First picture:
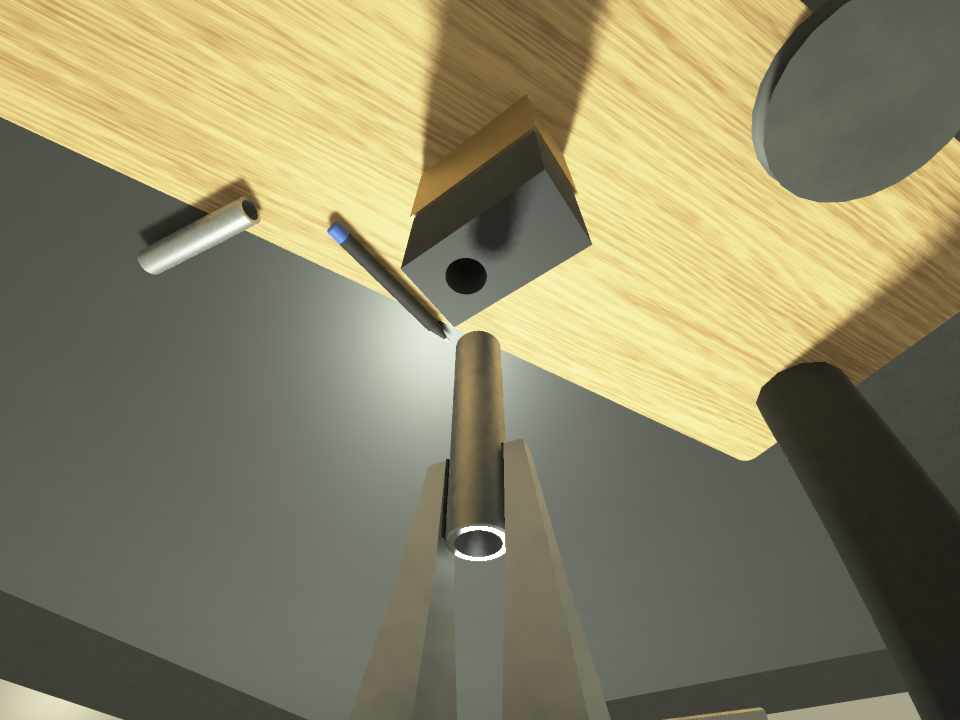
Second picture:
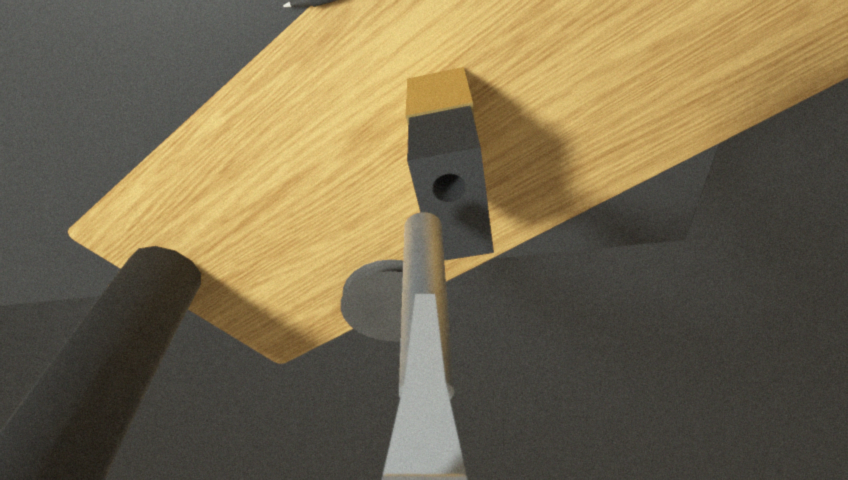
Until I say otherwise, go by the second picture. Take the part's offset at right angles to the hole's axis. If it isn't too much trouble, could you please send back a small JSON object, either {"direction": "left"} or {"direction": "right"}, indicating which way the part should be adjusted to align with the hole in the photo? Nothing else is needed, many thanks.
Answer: {"direction": "right"}

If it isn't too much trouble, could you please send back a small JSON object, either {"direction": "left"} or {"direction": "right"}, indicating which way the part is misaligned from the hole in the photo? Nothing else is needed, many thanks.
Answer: {"direction": "left"}

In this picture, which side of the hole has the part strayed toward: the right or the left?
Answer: It has strayed toward the left.

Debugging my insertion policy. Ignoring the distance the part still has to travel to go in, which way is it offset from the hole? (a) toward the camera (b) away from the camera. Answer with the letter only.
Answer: a

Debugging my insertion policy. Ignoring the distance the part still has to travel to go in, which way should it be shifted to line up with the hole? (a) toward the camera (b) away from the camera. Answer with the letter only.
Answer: b
